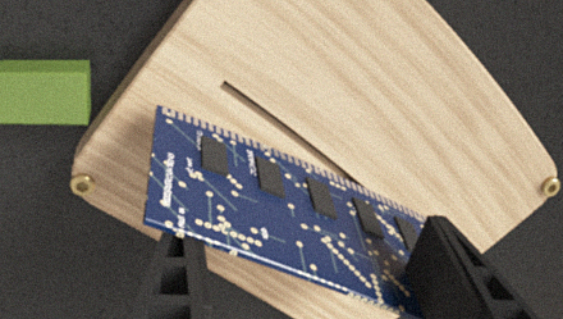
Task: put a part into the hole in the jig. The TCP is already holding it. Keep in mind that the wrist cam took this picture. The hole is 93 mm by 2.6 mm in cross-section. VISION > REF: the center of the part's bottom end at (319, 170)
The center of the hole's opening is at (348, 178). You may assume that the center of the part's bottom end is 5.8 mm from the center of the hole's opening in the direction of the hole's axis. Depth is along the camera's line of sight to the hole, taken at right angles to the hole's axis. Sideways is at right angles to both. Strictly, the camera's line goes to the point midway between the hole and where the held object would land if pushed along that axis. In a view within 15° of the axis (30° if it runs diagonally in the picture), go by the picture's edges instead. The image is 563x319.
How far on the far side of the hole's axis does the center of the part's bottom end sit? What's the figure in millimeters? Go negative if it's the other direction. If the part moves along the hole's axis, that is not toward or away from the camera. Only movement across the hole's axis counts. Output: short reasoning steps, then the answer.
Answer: Leading end at (319, 170), hole at (348, 178)
Gap along the axis ≈ 5.8 mm
Pushed straight in, it lands at (315, 158)
Its miss has a component of 31.6 px to the near side
Scale that way ≈ 2.94 px/mm
Offset = 31.6 / 2.94 = 10.7 mm
Answer: -10.7

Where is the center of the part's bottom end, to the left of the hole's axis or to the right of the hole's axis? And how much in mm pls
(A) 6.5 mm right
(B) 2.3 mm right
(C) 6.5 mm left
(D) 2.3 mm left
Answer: C

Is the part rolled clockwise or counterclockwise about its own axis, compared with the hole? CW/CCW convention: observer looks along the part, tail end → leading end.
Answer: counterclockwise

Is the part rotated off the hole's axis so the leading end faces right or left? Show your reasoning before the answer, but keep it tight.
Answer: Leading end at (319, 170)
30 mm back along its center line: (342, 243)
If it were straight, that would be at (347, 245)
The difference has a component of 3.7 px left
At about 4.37 px/mm, that's 3.7 / 4.37 = 0.8 mm
Its tail end leans asin(0.8 / 30) = 2° that way, so its leading end points right
Answer: right

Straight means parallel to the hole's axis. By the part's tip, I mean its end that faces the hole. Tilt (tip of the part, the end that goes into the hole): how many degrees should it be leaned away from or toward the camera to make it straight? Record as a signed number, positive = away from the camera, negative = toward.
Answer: -2°

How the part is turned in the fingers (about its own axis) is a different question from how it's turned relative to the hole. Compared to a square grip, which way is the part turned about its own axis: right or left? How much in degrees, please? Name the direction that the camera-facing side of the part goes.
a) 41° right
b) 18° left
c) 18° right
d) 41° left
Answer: c
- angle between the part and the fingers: 5°
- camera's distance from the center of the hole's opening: 16.3 cm
